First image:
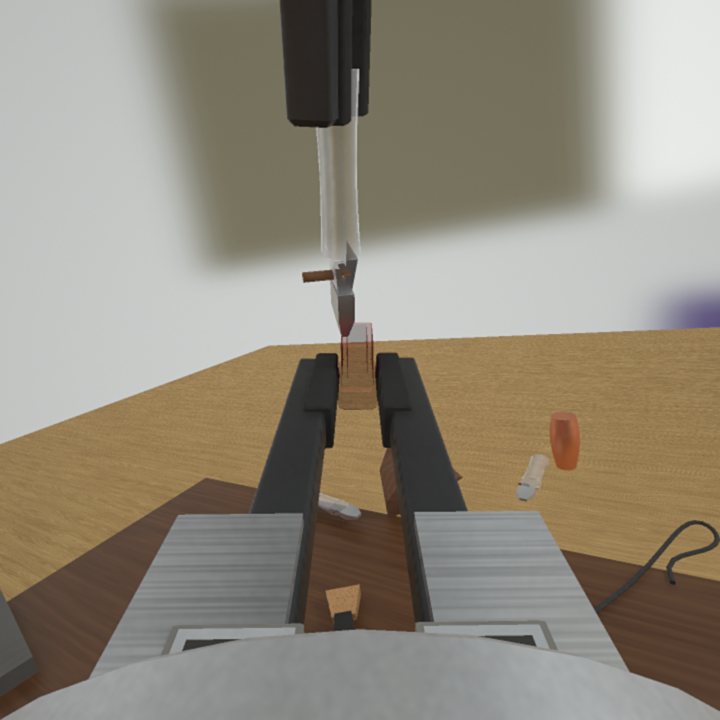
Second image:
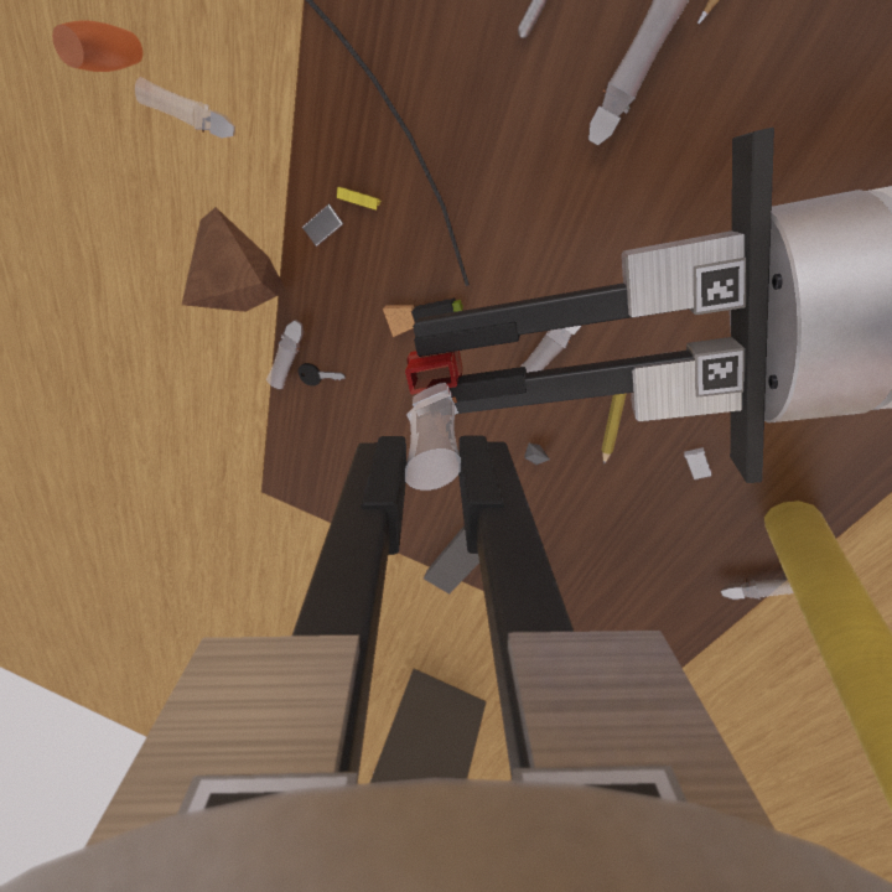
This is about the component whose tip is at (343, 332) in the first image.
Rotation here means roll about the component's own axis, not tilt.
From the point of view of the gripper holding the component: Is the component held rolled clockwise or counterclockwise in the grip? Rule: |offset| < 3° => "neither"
Counterclockwise
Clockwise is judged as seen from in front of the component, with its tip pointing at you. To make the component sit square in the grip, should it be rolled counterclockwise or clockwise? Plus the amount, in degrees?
24° counterclockwise
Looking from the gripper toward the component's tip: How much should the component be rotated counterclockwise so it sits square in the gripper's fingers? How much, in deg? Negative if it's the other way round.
-24
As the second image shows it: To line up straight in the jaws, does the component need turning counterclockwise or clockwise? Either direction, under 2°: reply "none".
Clockwise
